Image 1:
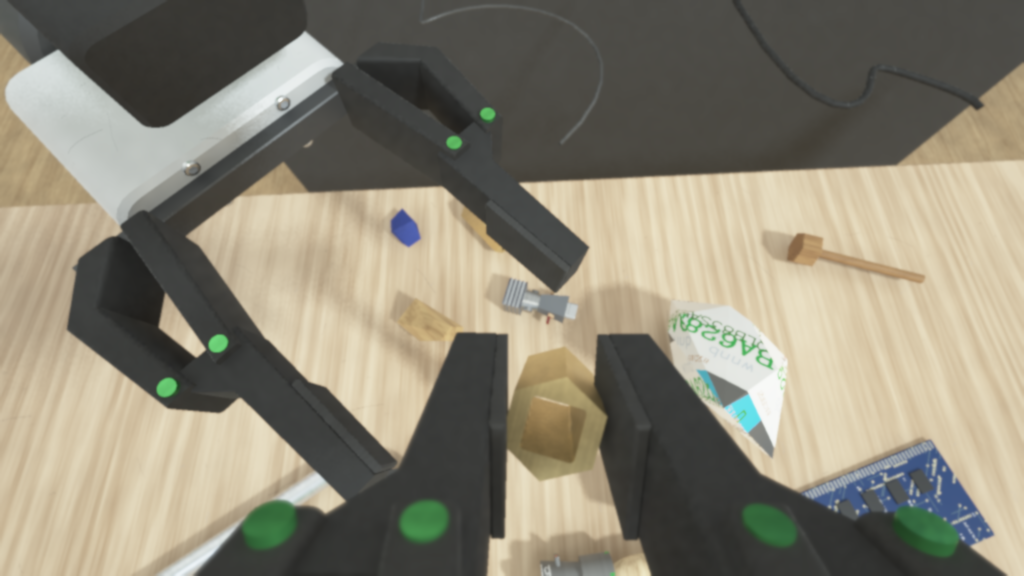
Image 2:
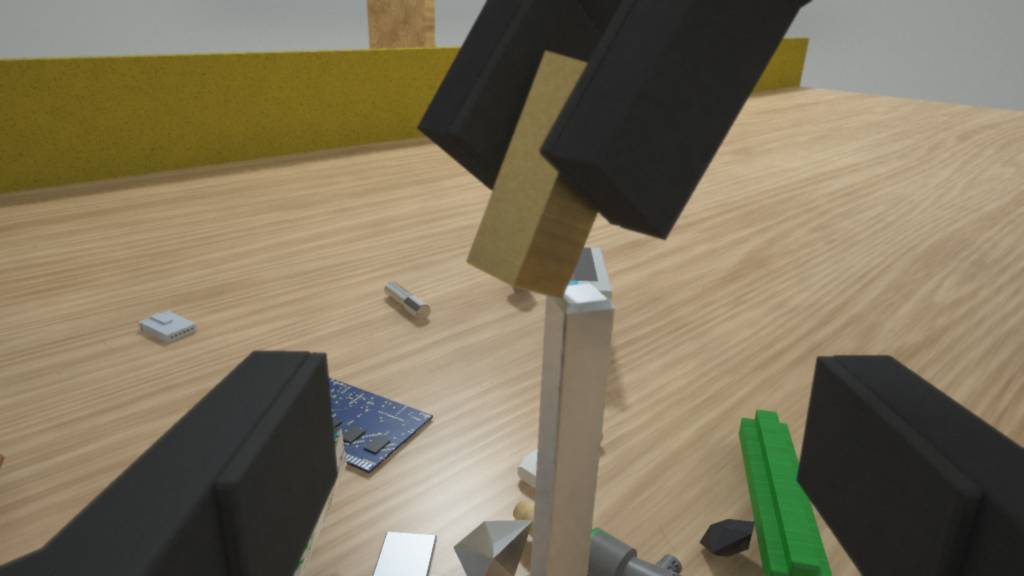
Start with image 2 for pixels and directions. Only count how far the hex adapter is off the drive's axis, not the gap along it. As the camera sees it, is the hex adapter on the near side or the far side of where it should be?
the near side
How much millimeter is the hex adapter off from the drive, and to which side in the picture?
11.4 mm to the left
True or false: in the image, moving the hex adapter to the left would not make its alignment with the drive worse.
False
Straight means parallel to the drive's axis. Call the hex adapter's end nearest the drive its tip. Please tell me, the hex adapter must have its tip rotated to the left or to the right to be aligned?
To the right.
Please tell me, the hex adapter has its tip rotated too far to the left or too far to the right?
Too far to the left.
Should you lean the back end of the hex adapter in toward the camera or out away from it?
toward
